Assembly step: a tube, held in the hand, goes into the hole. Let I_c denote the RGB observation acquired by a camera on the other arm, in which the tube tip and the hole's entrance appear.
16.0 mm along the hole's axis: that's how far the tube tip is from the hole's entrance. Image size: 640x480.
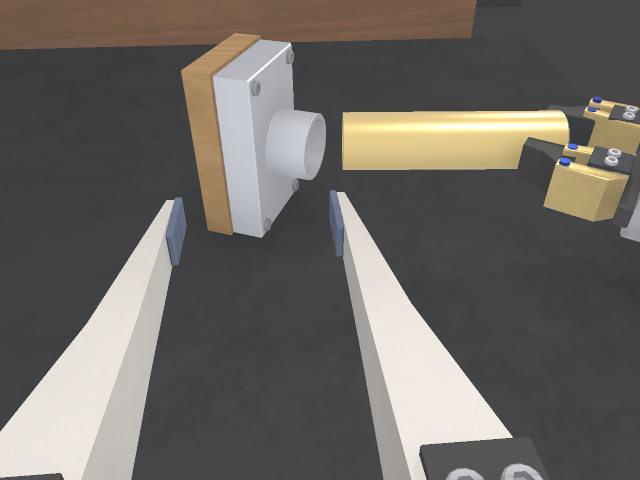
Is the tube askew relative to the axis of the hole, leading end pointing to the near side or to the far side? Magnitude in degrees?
near side, 16 deg
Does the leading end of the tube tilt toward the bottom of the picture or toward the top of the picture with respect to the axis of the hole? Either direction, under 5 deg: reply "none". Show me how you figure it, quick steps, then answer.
Leading end at (342, 141)
50 mm back along its center line: (441, 140)
If it were straight, that would be at (441, 156)
The difference has a component of 16.7 px toward the top of the picture
At about 2.06 px/mm, that's 16.7 / 2.06 = 8.1 mm
Its back end leans asin(8.1 / 50) = 9° that way, so its leading end points toward the bottom of the picture
Final answer: down
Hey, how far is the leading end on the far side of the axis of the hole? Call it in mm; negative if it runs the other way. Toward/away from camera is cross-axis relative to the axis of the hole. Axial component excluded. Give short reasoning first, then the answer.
Leading end at (342, 141), hole at (315, 147)
Gap along the axis ≈ 16.0 mm
Pushed straight in, it lands at (313, 136)
Its miss has a component of 4.1 px to the near side
Scale that way ≈ 0.59 px/mm
Offset = 4.1 / 0.59 = 6.9 mm
Final answer: -6.9
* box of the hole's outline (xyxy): [305, 118, 324, 175]
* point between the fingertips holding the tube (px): (533, 139)
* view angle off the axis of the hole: 72 deg
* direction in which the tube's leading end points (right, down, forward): [-1.00, 0.00, 0.01]
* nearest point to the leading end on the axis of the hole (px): (344, 152)
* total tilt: 19 deg
